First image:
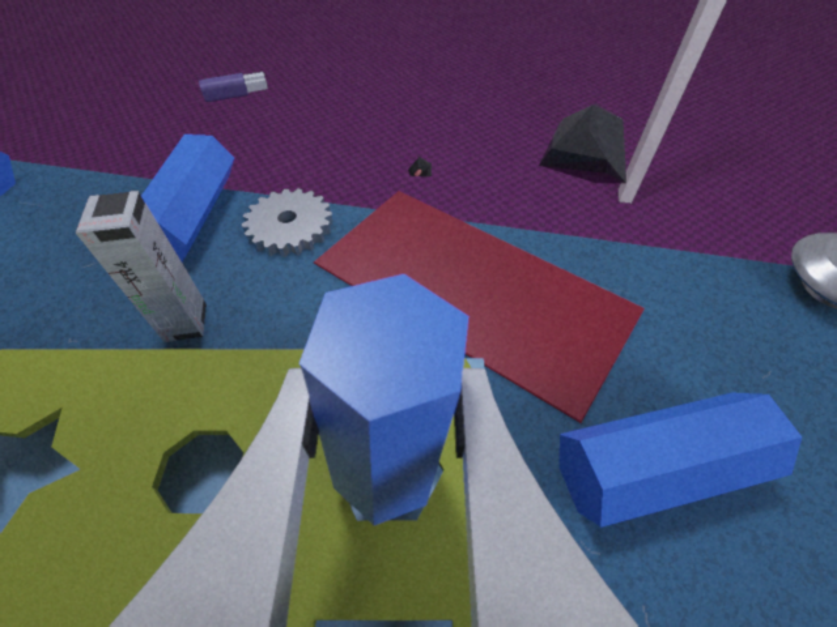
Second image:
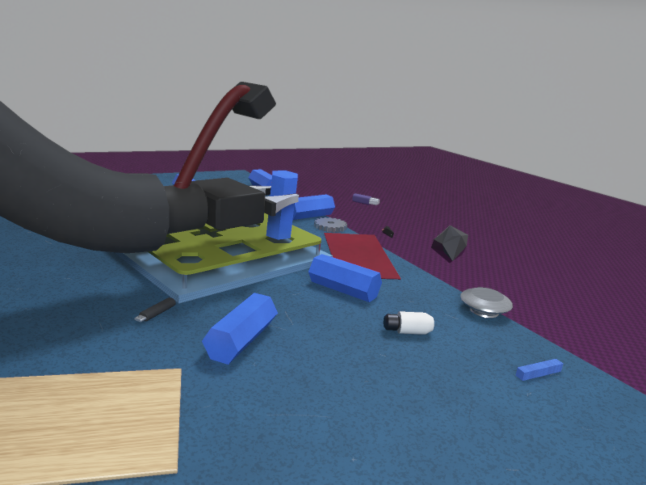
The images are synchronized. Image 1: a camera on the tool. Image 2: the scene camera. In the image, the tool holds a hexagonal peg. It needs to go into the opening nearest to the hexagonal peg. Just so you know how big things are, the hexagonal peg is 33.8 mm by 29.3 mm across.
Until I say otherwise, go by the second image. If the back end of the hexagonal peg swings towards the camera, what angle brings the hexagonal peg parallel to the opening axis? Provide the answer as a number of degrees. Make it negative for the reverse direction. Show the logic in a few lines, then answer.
If it were straight, the hexagonal peg would be seen about 71° from end-on
It's seen about 68° from end-on
Its back end leans 71 - 68 = 3° closer to the camera, so its tip points farther from the camera
Answer: -3
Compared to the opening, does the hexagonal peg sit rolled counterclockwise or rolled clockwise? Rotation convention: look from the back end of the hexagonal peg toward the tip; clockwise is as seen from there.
counterclockwise
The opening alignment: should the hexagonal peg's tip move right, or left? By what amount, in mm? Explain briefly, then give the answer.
Tip at [278, 234], opening at [279, 238]
Gap along the axis ≈ 5.6 mm
Pushed straight in, it lands at [278, 238]
Its miss has a component of 1.7 px left
Scale that way ≈ 0.82 px/mm
Offset = 1.7 / 0.82 = 2.1 mm
Answer: right, 2.1 mm
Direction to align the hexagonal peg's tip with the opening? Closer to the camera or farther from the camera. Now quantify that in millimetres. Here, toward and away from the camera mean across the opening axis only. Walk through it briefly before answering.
The second image: tip at [278, 234], opening at [279, 238]
The first image: tip at [385, 469], opening at [389, 469]
Let g be the gap along the axis, d the offset away from the second image's camera, and s the offset to the right in the second image
s ≈ -2.1 mm
In the second image it looks 5.1 mm out along the axis: 0.94 g + 0.34 d = 5.1
In the first image it looks -1.3 mm across the axis (right is positive): -0.64 d + 0.77 s = -1.3
Solving: g = 5.6 mm, d = -0.5 mm
Answer: farther, 0.5 mm
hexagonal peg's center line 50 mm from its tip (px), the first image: [386, 399]
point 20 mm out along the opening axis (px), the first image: [385, 447]
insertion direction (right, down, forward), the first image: [0.00, 0.60, 0.80]
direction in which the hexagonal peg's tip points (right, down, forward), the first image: [-0.07, 0.60, 0.79]
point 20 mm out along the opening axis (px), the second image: [280, 223]
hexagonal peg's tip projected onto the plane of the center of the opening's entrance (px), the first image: [386, 475]
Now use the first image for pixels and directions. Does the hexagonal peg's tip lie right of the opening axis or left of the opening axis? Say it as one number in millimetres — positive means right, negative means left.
-1.3
